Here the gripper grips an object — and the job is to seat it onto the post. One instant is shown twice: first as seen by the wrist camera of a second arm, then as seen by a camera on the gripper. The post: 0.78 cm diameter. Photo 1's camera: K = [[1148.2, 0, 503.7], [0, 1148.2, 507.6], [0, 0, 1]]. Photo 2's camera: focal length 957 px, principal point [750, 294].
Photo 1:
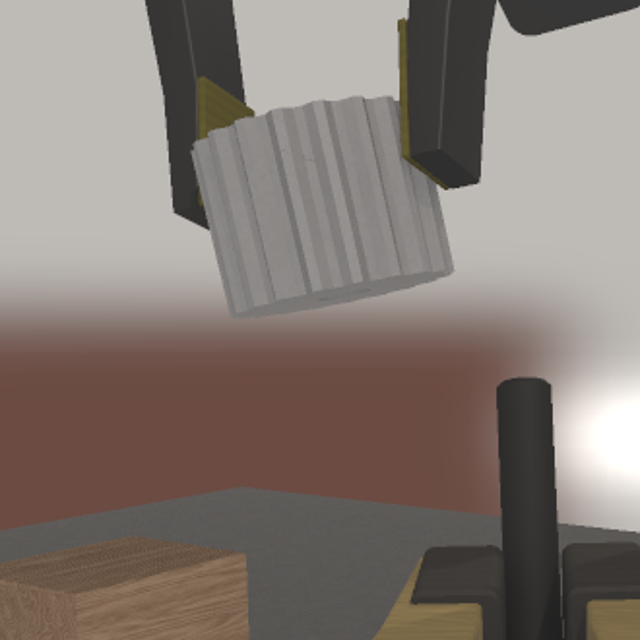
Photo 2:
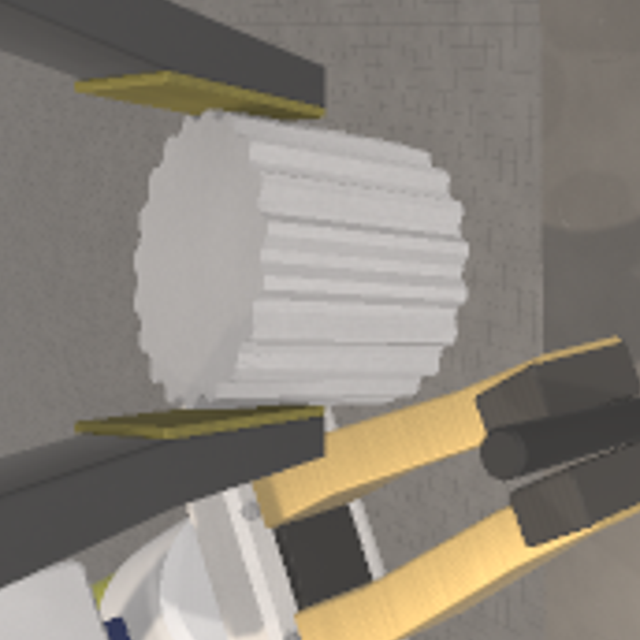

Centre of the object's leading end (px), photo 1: [344, 295]
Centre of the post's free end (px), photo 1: [523, 382]
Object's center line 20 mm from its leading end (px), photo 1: [312, 157]
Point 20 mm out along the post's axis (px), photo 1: [517, 245]
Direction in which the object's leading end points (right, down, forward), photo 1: [0.21, 0.97, 0.13]
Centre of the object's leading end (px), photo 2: [390, 273]
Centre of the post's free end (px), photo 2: [500, 454]
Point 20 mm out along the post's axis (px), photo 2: [403, 479]
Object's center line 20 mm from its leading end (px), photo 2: [229, 260]
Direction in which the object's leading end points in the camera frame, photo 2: [0.61, 0.06, 0.79]
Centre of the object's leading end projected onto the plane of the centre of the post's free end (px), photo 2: [464, 275]
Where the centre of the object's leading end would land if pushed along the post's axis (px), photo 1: [346, 397]
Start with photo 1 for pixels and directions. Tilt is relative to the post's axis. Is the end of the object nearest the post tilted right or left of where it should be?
right
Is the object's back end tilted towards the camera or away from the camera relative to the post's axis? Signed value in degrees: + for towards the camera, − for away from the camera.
14.2
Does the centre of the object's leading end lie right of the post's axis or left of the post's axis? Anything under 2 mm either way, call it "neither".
Left
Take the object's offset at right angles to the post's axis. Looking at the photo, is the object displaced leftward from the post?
Yes
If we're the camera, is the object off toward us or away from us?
away from us
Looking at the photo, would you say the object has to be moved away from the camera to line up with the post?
No
